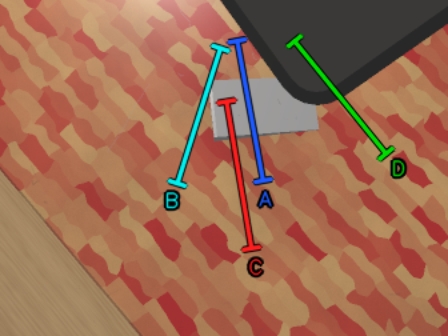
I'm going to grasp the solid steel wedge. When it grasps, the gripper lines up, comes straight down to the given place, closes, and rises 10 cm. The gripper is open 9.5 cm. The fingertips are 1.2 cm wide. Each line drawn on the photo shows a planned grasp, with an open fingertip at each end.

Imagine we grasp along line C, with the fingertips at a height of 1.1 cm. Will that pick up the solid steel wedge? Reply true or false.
false
